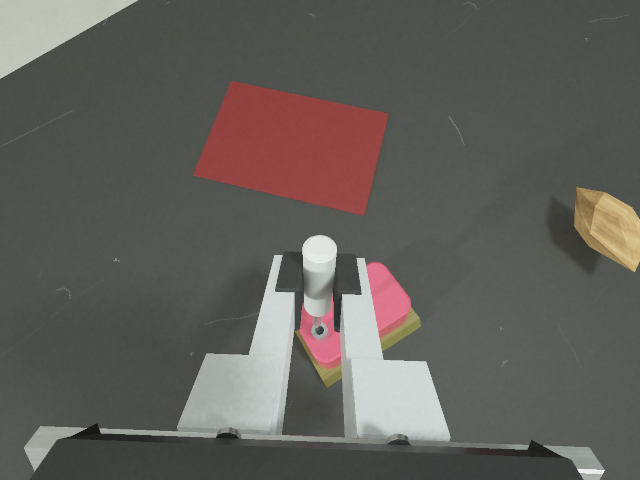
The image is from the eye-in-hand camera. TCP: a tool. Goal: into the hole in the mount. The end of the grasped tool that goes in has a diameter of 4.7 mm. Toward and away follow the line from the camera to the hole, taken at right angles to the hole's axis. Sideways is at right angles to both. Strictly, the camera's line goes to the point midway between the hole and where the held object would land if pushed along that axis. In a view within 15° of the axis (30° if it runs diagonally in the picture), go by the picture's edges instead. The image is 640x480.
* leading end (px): (317, 327)
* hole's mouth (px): (319, 330)
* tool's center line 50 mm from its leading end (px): (318, 279)
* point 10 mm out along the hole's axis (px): (317, 325)
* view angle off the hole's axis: 16°
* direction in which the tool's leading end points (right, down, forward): [-0.01, 0.60, 0.80]
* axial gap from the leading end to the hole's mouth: 5.0 mm
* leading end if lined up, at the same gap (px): (318, 327)
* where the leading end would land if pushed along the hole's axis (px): (318, 329)
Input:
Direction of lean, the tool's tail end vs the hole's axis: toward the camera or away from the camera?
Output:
away
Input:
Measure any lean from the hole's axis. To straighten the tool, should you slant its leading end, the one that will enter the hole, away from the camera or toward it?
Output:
away
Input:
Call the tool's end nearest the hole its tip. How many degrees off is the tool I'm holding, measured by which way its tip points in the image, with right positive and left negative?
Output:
-11°
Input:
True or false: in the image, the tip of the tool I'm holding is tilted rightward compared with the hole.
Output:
False
